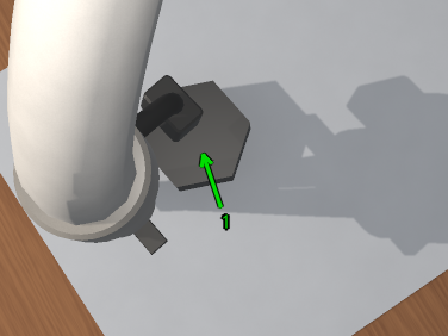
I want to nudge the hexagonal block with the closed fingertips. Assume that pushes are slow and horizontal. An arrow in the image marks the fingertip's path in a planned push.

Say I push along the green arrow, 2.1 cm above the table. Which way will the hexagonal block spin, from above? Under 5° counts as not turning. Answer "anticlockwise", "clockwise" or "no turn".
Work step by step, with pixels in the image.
The push goes from (220, 206) to (203, 155).
In the image, it goes mostly up.
The center of mass is at (196, 136).
The push's line passes through the center of mass.
Pushing up, through the center of mass, slides it with almost no turn.
Answer: no turn
